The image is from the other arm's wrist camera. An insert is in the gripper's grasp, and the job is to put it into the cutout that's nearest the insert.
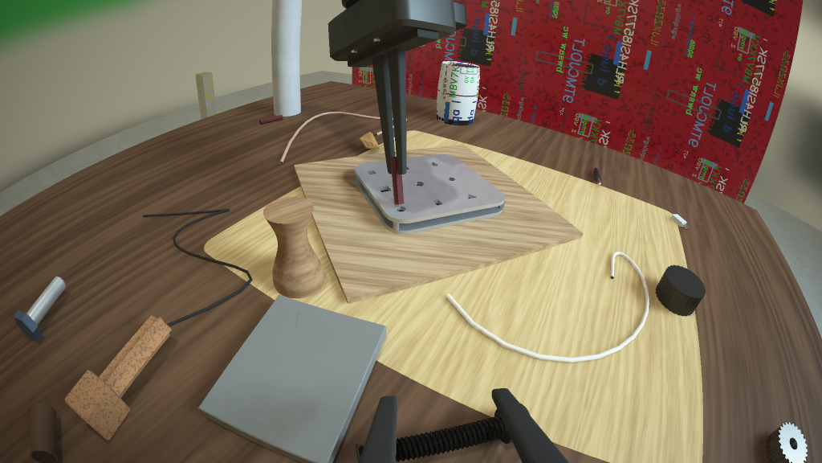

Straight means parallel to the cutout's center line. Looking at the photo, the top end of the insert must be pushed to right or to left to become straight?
right
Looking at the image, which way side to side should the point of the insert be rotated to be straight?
Left
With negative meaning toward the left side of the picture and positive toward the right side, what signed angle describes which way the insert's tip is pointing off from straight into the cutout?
+8°
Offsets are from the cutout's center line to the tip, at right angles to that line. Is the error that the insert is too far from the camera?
Yes
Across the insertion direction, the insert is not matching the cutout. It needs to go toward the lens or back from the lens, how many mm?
Toward the lens, 3.3 mm.
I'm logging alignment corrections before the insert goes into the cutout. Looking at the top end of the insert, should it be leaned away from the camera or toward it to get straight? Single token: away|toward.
toward
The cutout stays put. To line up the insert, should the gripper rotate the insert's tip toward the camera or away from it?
Rotate the tip 20° away from the camera.
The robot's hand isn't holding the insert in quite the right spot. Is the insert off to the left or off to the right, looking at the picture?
It's off to the left.
